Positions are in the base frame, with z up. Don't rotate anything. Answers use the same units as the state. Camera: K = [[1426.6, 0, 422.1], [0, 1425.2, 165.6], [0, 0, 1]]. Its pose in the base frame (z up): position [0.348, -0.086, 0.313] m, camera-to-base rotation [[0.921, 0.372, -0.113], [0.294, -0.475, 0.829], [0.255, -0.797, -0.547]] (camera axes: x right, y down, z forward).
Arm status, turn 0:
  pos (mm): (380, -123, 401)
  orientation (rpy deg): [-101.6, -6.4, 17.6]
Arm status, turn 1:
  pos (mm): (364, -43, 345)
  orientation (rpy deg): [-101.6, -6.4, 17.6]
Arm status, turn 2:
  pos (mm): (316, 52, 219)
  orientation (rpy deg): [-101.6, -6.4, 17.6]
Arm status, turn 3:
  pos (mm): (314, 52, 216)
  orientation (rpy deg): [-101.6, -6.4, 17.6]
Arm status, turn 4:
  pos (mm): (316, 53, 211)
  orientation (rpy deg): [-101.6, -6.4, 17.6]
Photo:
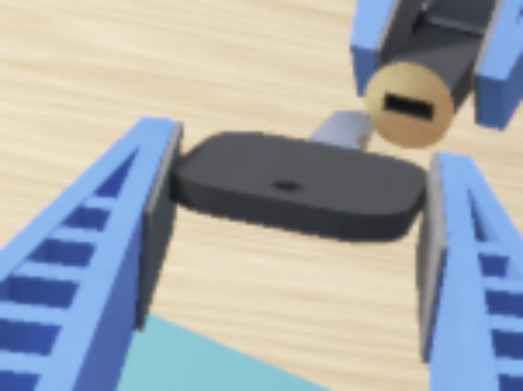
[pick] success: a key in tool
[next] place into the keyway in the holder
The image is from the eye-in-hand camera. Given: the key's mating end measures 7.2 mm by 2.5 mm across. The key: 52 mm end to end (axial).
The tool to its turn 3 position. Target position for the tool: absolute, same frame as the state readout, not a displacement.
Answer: (314, 52, 216)
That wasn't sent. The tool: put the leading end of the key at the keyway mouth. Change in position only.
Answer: (6, 1, 4)
